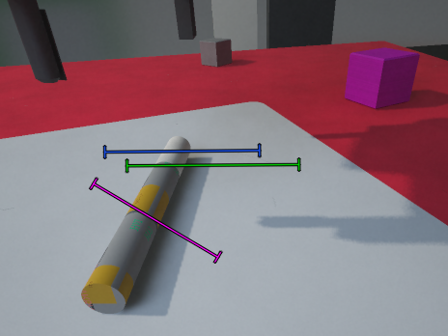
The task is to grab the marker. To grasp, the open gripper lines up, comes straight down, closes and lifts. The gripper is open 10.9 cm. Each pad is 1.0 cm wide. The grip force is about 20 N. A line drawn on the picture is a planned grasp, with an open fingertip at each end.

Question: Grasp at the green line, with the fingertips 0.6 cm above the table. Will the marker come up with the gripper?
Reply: Yes.
